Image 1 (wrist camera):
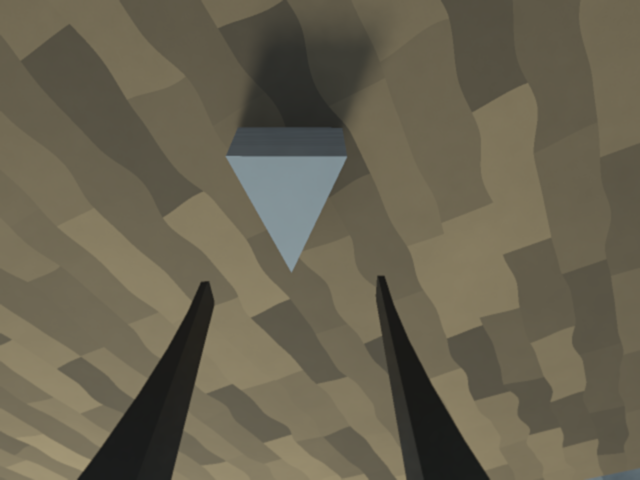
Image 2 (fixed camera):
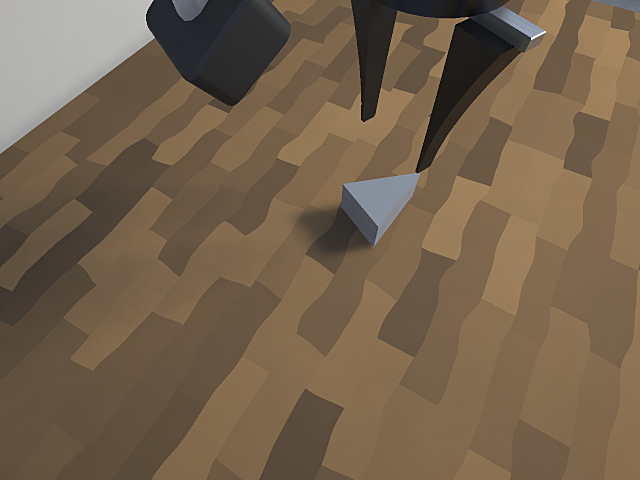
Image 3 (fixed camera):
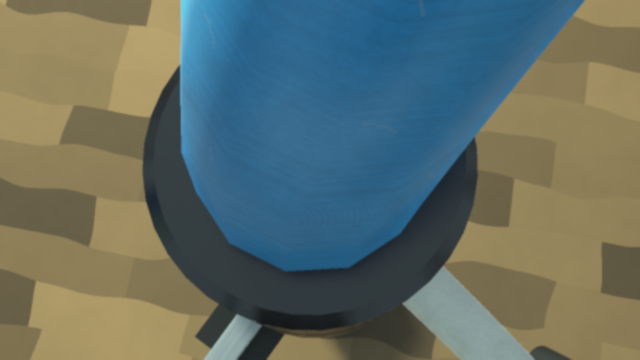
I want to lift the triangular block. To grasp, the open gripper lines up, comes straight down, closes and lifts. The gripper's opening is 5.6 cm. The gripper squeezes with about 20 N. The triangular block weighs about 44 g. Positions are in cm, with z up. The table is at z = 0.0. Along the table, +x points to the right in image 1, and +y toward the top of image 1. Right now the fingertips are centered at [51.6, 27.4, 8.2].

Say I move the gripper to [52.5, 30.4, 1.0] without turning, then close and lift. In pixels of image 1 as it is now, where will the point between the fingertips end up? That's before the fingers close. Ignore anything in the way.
[316, 126]

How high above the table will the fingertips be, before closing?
1.0 cm

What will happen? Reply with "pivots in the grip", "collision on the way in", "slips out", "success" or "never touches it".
collision on the way in

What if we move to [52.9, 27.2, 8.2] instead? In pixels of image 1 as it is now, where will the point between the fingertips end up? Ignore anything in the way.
[332, 291]

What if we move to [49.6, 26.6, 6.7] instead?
[243, 276]

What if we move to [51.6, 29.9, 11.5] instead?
[284, 306]

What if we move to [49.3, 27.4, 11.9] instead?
[201, 388]
